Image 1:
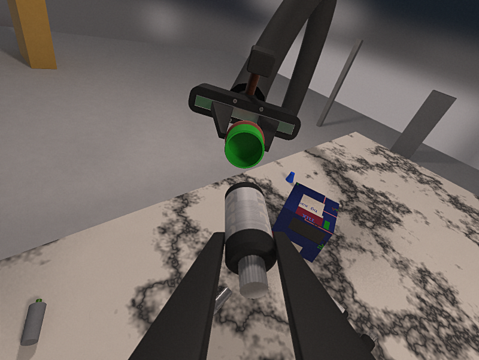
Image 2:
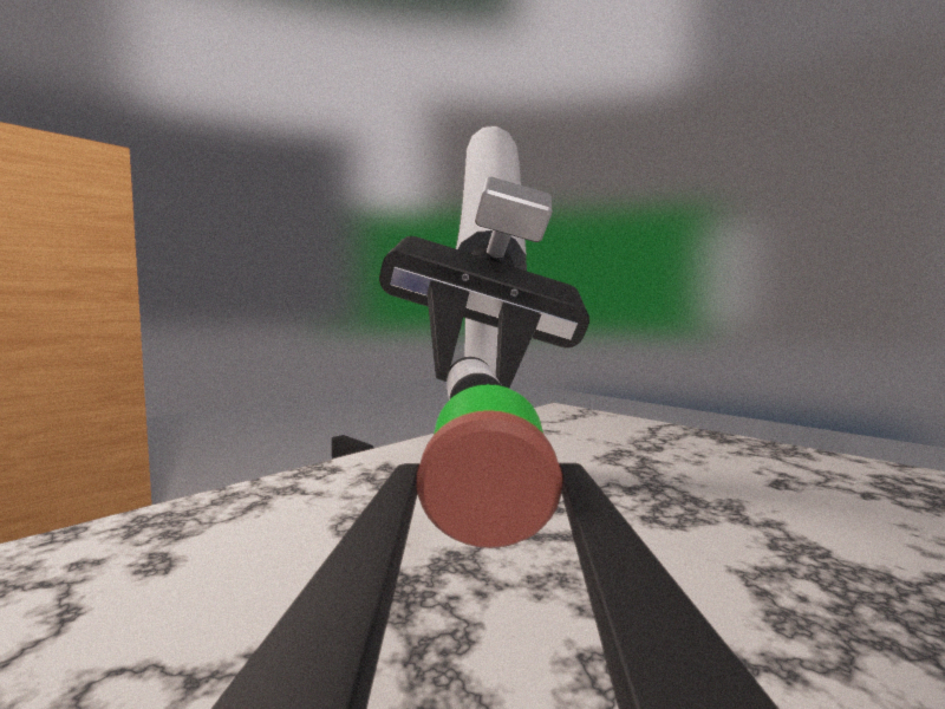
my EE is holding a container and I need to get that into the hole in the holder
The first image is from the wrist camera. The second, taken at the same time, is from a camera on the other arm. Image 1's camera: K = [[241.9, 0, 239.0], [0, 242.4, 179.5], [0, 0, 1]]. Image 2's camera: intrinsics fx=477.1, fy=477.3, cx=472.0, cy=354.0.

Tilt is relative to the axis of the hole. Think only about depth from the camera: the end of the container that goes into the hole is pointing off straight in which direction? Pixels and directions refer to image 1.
Toward the camera
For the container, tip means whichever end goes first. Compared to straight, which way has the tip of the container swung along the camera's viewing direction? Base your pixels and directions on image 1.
Toward the camera
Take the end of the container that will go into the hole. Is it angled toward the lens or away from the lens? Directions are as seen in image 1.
Toward the lens
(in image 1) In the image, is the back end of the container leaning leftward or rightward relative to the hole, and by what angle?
Rightward, 4.5°
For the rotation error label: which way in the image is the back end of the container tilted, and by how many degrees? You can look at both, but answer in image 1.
Right, 4.5°
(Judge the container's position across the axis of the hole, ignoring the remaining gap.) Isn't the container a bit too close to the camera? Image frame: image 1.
No
